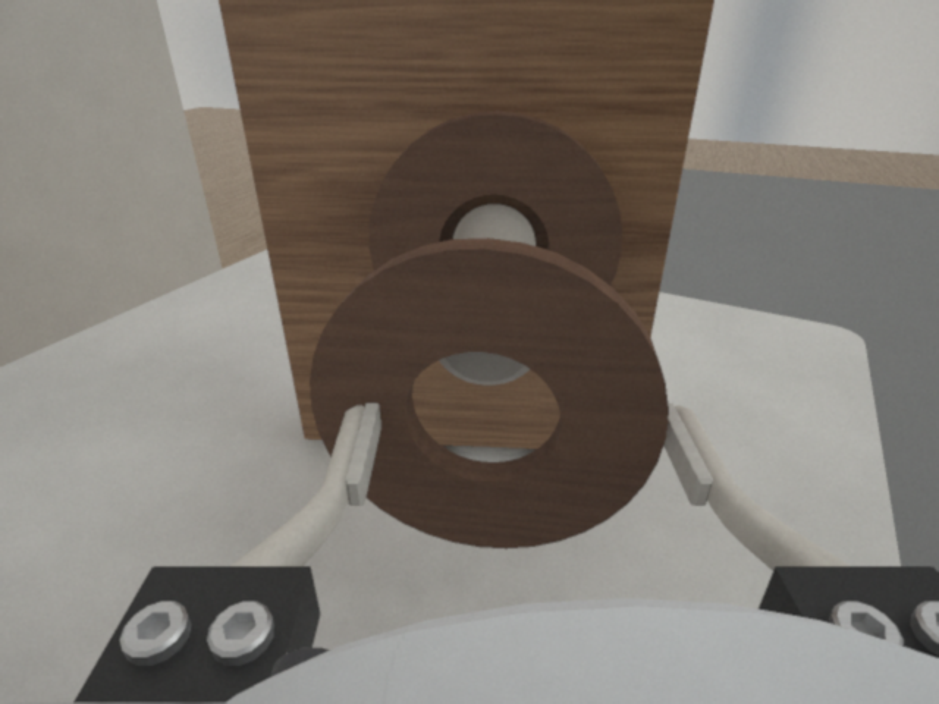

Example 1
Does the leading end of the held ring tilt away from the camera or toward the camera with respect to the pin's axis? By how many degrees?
Away, 2°
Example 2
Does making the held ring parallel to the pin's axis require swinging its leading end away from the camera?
No
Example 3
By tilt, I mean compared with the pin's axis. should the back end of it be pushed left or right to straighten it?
right
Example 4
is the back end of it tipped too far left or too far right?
left
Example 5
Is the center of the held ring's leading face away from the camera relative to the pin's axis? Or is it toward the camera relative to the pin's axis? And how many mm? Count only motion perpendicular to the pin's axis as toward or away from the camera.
Away, 10 mm
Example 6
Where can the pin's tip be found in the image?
[486, 344]
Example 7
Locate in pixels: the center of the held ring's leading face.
[485, 403]
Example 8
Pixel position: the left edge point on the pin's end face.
[441, 341]
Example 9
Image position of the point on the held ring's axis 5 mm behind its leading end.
[481, 420]
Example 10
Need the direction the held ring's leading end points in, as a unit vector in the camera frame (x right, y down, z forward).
[0.15, -0.48, 0.87]
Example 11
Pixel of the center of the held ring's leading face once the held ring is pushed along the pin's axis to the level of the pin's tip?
[486, 393]
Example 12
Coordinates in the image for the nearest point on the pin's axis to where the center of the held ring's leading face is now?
[486, 352]
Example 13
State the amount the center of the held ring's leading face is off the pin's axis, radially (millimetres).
10 mm
